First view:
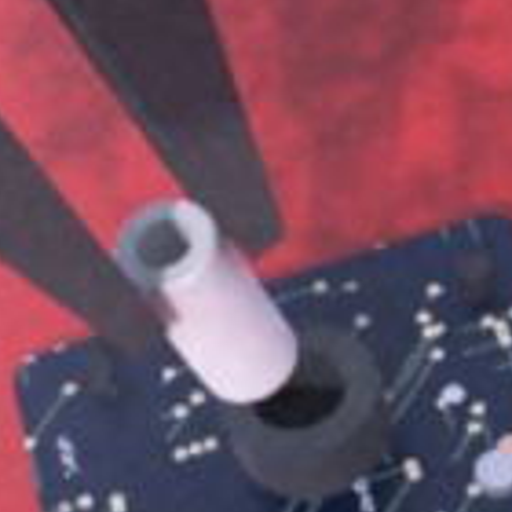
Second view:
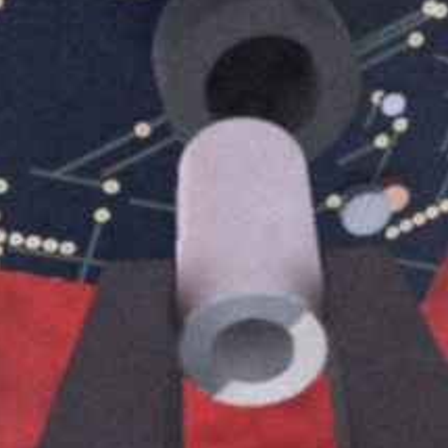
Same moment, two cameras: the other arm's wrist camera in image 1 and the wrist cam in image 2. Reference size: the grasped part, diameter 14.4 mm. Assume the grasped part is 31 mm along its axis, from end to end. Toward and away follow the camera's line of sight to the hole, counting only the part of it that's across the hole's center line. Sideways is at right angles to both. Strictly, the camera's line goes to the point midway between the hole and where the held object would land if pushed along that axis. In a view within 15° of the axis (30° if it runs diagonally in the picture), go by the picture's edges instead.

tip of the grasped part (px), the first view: [249, 358]
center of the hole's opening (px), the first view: [297, 389]
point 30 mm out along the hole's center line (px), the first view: [248, 268]
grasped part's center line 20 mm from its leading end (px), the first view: [195, 285]
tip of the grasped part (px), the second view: [243, 173]
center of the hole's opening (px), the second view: [264, 90]
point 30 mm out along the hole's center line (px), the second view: [319, 227]
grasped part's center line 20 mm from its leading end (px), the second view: [249, 281]
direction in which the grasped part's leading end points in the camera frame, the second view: [-0.10, -0.59, 0.80]
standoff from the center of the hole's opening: 15.3 mm
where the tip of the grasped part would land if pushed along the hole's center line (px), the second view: [221, 108]
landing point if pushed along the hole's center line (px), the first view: [275, 416]

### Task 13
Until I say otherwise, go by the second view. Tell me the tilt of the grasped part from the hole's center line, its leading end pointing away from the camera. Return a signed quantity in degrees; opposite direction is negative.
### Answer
2

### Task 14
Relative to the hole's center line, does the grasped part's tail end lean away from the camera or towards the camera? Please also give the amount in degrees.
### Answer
2 deg towards

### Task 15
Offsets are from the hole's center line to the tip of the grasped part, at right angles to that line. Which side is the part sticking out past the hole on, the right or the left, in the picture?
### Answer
left

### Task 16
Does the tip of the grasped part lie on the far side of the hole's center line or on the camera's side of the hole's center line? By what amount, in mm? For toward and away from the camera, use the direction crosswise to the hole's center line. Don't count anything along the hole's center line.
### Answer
0.2 mm to the far side

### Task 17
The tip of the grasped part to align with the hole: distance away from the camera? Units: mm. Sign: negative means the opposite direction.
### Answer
-0.2

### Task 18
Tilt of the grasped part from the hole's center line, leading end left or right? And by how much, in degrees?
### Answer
8 deg right

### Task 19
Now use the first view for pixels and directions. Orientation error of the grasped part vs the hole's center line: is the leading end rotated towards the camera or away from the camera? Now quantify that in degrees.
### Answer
2 deg away

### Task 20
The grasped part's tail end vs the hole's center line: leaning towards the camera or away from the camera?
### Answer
towards

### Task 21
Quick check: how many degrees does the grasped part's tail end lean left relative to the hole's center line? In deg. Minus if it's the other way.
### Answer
8

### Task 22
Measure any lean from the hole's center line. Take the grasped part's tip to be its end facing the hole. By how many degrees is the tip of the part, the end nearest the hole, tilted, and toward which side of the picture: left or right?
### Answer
8° to the right
